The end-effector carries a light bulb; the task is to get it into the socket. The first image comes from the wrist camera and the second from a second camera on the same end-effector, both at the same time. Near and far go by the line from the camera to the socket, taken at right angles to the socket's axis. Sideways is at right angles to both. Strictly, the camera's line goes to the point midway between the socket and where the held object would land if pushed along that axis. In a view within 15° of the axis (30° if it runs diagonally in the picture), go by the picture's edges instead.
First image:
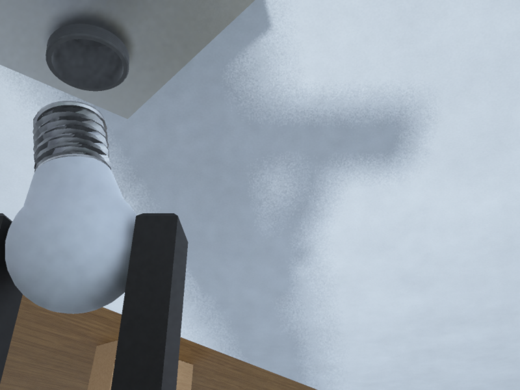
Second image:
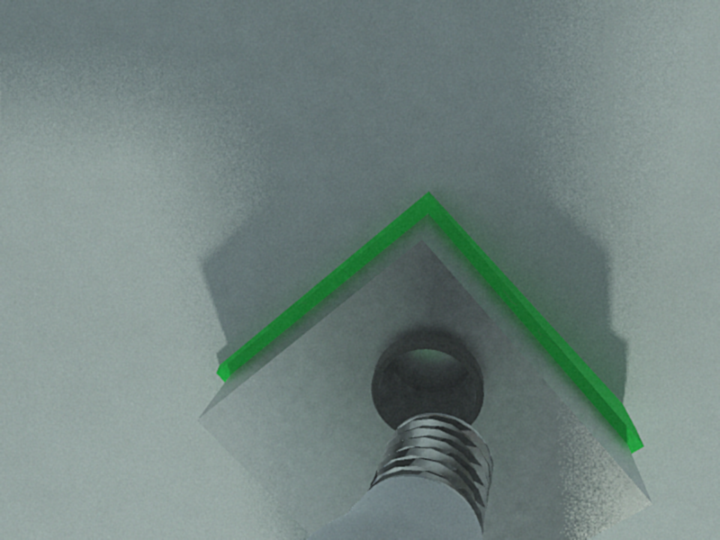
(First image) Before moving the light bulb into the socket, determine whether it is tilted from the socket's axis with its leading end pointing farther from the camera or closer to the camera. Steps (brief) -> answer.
If it were straight, the light bulb would be seen about 53° from end-on
It's seen about 49° from end-on
Its back end leans 53 - 49 = 4° closer to the camera, so its leading end points farther from the camera
So: Farther
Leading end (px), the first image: (70, 122)
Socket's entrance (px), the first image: (88, 65)
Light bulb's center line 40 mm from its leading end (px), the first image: (80, 269)
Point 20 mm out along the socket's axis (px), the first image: (83, 124)
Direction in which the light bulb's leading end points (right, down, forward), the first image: [-0.25, -0.84, 0.47]
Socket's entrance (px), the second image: (426, 393)
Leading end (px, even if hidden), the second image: (440, 457)
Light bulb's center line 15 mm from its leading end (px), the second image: (421, 520)
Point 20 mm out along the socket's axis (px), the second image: (419, 456)
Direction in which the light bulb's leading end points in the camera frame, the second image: [0.28, -0.31, 0.91]
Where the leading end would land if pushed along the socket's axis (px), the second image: (443, 396)
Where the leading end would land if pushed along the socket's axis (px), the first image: (76, 65)
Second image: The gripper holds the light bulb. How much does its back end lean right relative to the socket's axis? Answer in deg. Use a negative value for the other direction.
-8
